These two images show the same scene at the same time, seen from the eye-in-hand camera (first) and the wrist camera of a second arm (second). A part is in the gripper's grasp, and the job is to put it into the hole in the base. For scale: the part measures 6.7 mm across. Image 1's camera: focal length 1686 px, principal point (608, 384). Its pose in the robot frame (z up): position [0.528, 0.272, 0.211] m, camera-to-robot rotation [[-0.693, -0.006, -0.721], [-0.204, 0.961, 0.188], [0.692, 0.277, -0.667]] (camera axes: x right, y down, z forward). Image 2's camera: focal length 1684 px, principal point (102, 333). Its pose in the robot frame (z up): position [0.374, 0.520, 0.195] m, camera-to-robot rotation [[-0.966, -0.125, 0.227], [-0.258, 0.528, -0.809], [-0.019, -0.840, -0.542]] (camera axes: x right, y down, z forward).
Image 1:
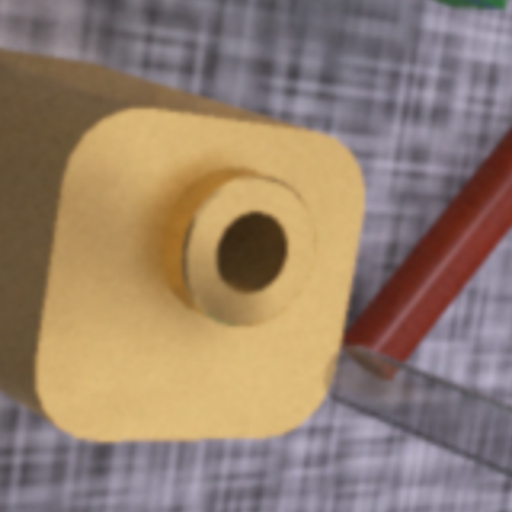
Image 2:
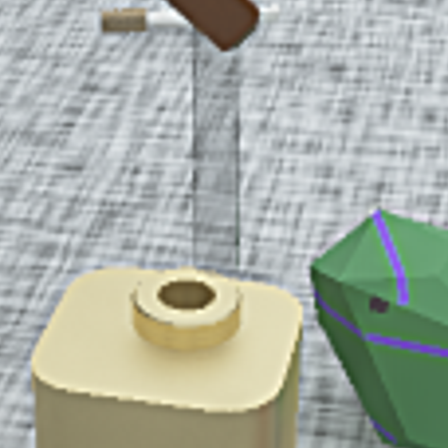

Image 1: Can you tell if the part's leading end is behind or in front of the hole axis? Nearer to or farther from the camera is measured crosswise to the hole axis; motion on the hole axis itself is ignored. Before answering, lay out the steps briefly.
Image 1: tip at (349, 374), hole at (252, 252)
Image 2: tip at (216, 266), hole at (186, 294)
Let g be the gap along the axis, d the offset away from image 1's camera, and s the offset downward in image 1
s ≈ 8.0 mm
In image 1 it looks 14.5 mm out along the axis: 0.58 g + 0.81 d - 0.03 s = 14.5
In image 2 it looks 4.2 mm out along the axis: 0.85 g - 0.26 d - 0.46 s = 4.2
Solving: g = 12.2 mm, d = 9.5 mm
So: Behind
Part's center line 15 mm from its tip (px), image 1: (433, 409)
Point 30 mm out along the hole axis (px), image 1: (421, 321)
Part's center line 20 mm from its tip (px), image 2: (216, 139)
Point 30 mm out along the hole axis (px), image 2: (188, 118)
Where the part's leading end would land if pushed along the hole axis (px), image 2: (214, 335)
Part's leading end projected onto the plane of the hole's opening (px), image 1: (287, 345)
